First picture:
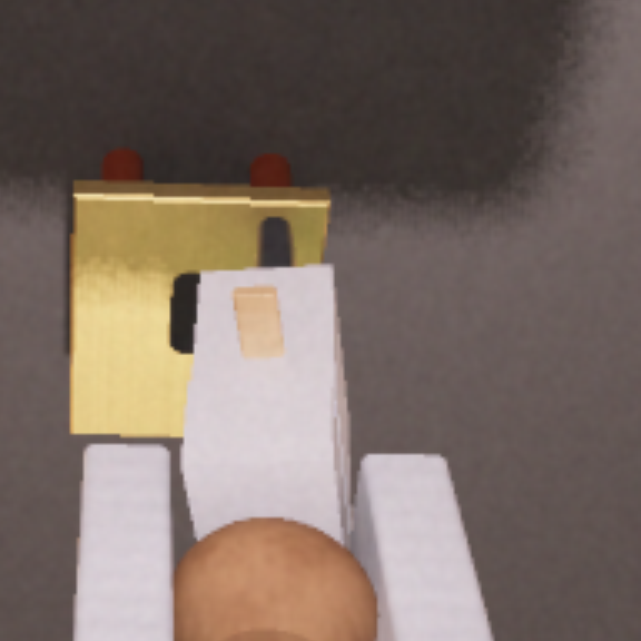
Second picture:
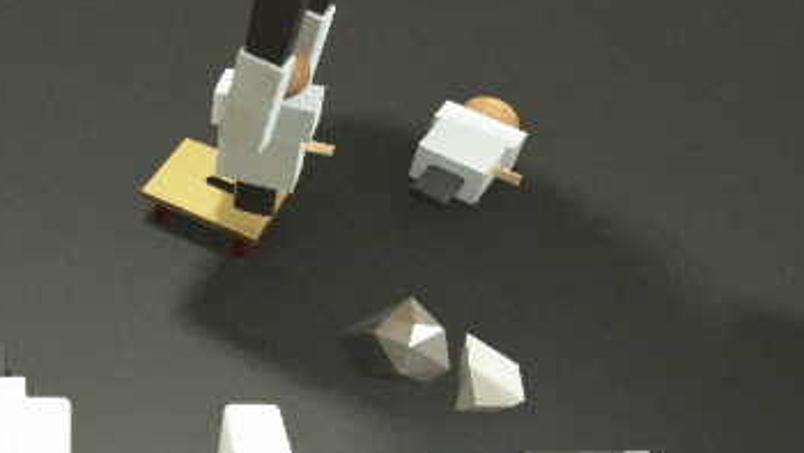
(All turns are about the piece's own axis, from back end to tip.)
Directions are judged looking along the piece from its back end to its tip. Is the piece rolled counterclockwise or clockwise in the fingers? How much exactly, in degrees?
Counterclockwise, 11°
